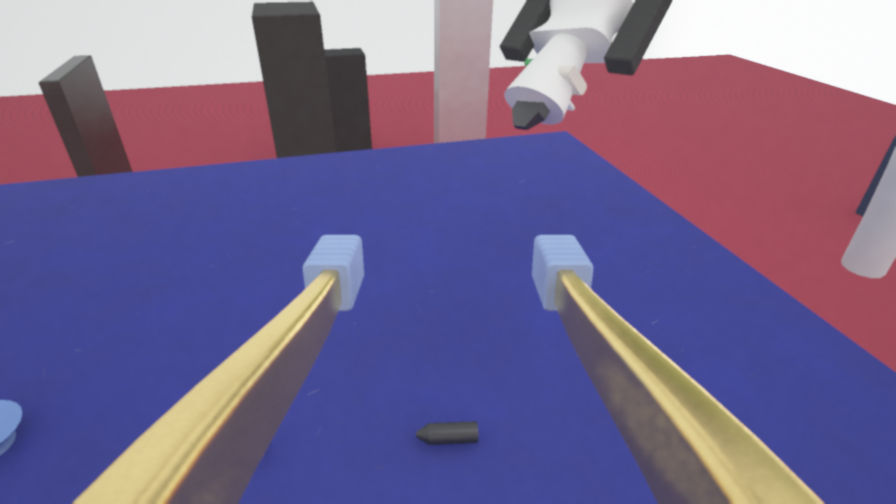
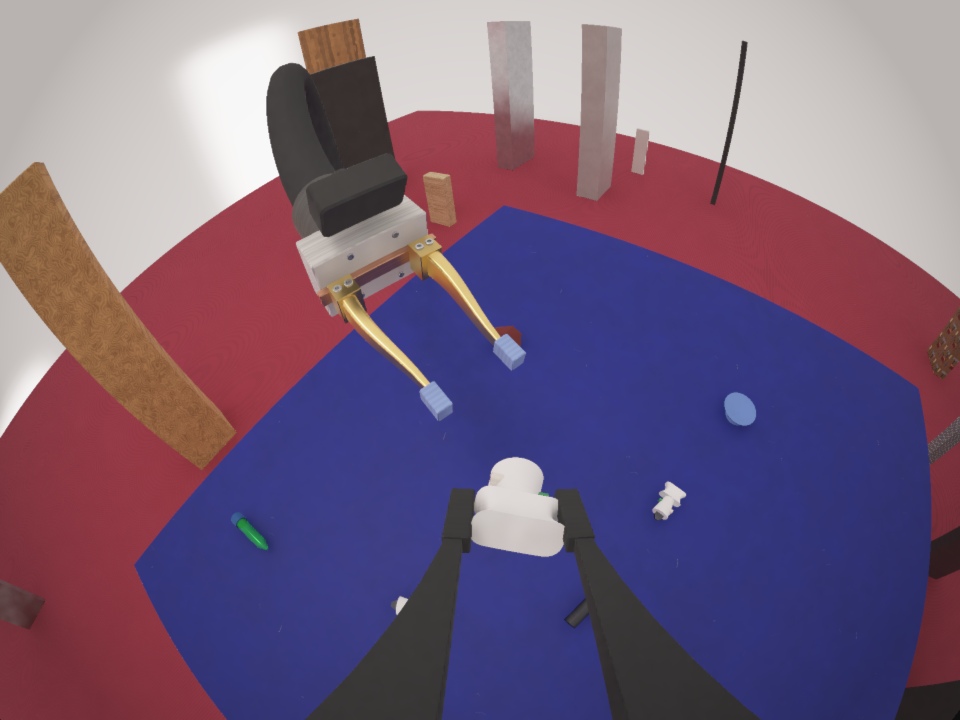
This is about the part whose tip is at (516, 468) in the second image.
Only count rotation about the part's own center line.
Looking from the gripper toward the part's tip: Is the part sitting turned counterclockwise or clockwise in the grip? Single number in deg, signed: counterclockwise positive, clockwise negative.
-12
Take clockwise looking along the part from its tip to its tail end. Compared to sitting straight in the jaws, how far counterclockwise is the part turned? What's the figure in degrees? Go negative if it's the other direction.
12
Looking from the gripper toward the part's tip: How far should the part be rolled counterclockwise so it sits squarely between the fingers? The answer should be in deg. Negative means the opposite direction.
12
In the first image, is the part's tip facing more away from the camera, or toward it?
toward
